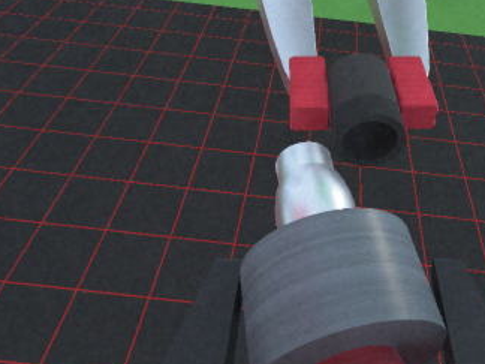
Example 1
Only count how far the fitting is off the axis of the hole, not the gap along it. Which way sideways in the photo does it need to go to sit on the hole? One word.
right
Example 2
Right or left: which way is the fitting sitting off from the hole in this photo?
left
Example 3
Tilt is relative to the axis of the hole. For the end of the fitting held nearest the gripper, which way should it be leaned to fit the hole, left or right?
left
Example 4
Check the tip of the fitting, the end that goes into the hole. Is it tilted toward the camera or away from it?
Toward the camera
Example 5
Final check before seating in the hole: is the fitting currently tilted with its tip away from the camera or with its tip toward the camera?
It is tilted with its tip 6° toward the camera.
